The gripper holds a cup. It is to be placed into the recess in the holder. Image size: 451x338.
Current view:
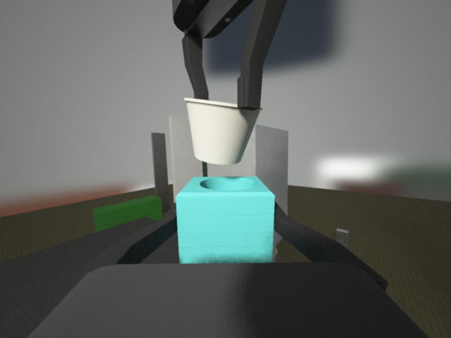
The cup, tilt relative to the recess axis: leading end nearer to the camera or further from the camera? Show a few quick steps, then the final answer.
If it were straight, the cup would be seen about 85° from end-on
It's seen about 73° from end-on
Its tail end leans 85 - 73 = 12° nearer to the camera, so its leading end points further from the camera
=> further

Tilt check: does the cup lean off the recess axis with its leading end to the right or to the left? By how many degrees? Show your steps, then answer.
Leading end at [218, 156]
50 mm back along its center line: [223, 104]
If it were straight, that would be at [217, 104]
The difference has a component of 6.8 px to the right
At about 1.07 px/mm, that's 6.8 / 1.07 = 6.4 mm
Its tail end leans asin(6.4 / 50) = 7° that way, so its leading end points to the left
=> left, 7°

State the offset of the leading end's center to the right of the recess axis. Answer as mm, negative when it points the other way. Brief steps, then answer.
Leading end at [218, 156], recess at [228, 182]
Gap along the axis ≈ 23.8 mm
Pushed straight in, it lands at [218, 179]
Its miss has a component of 9.7 px to the left
Scale that way ≈ 1.01 px/mm
Offset = 9.7 / 1.01 = 9.6 mm
=> -9.6
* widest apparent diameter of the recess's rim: 57 px
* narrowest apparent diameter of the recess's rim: 14 px
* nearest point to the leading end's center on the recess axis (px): [228, 157]
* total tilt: 14°
